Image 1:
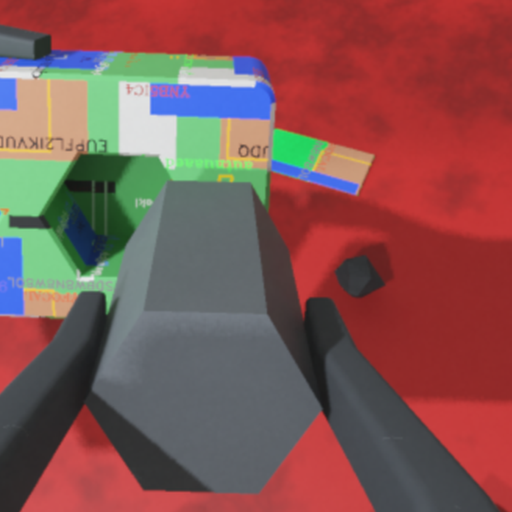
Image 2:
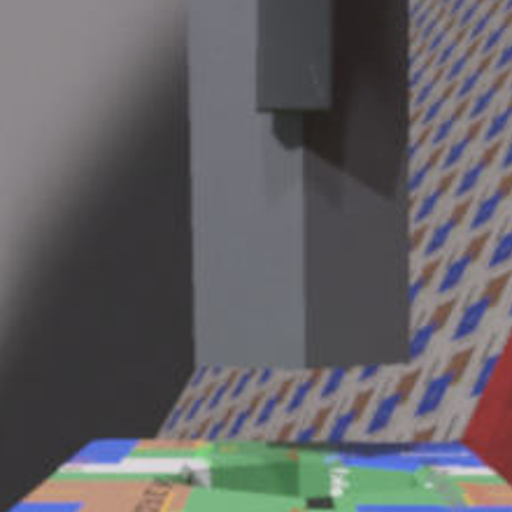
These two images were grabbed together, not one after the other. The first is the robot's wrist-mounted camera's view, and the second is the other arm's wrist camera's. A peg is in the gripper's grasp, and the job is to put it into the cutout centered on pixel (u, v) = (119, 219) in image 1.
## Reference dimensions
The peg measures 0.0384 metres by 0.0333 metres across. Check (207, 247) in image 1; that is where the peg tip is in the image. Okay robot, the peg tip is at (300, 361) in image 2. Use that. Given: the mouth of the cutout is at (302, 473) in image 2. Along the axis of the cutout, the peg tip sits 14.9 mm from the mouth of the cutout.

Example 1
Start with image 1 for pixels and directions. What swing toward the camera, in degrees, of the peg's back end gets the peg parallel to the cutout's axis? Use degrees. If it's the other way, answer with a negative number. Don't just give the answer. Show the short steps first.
If it were straight, the peg would be seen about 25° from end-on
It's seen about 24° from end-on
Its back end leans 25 - 24 = 1° toward the camera, so its tip points away from the camera
Answer: -1
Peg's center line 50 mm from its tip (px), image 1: (204, 361)
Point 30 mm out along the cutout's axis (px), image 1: (103, 272)
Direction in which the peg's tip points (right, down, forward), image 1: [0.02, -0.28, 0.96]
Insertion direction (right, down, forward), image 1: [0.02, -0.30, 0.95]
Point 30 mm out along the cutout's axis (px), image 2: (303, 265)
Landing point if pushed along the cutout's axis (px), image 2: (300, 452)
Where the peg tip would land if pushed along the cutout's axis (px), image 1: (207, 223)
